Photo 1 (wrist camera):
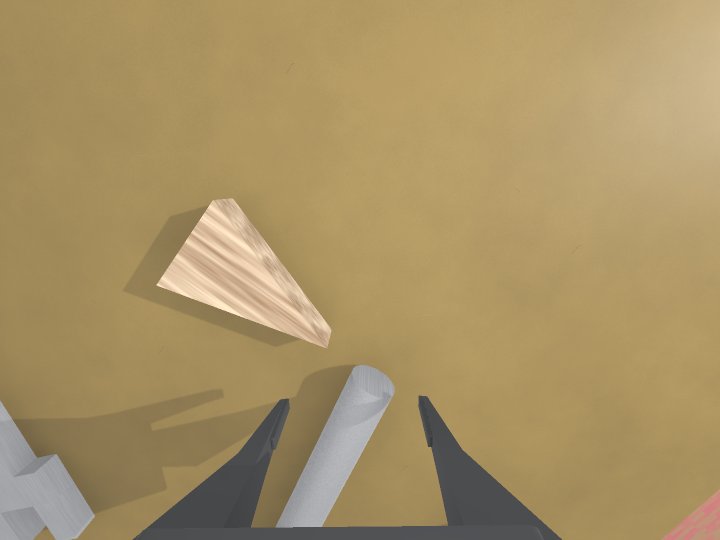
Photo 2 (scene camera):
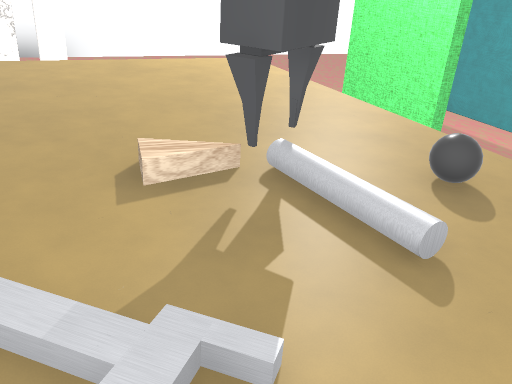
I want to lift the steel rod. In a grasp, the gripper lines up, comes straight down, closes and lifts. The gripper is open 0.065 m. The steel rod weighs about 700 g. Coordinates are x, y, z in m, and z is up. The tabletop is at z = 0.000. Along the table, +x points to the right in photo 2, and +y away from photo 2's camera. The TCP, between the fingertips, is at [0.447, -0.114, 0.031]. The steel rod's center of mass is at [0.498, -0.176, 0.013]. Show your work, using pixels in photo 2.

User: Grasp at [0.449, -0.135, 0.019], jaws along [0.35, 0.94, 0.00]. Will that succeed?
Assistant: Open fingertips: [262, 171] and [286, 146]
Their height above the table: 0.019 m
Way in: a finger hits the steel rod at [284, 139].
Answer: No
